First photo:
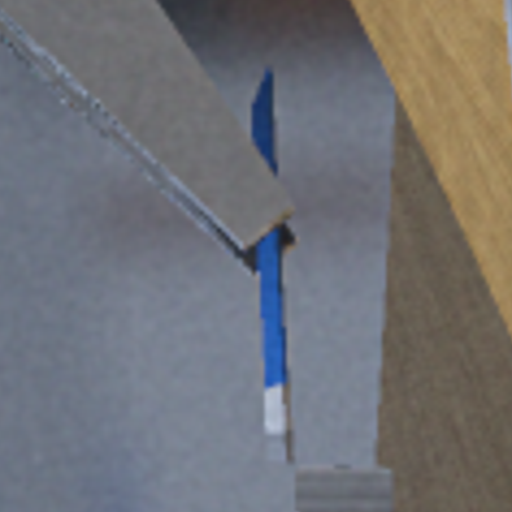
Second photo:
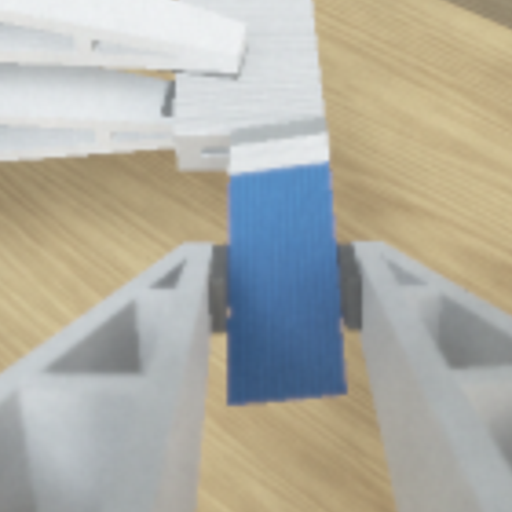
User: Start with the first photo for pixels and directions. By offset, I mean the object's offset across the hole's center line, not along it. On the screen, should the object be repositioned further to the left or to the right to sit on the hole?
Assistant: It should be repositioned further to the right.
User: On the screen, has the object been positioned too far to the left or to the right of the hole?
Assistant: It has been positioned too far to the left.
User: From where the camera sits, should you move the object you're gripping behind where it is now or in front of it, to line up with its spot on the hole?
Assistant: In front
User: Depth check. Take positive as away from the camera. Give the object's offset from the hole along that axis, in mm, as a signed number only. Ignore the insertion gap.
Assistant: +5.0
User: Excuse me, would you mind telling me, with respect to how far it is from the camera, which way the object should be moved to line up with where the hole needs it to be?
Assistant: Nearer the camera
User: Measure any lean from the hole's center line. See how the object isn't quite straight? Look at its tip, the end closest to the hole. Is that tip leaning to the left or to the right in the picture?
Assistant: Right
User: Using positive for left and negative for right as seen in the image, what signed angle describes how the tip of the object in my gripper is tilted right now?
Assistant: -3°
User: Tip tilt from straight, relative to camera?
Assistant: 2° away from the camera.
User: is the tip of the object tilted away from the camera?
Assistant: yes
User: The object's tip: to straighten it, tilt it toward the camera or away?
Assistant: Toward, by 2°.
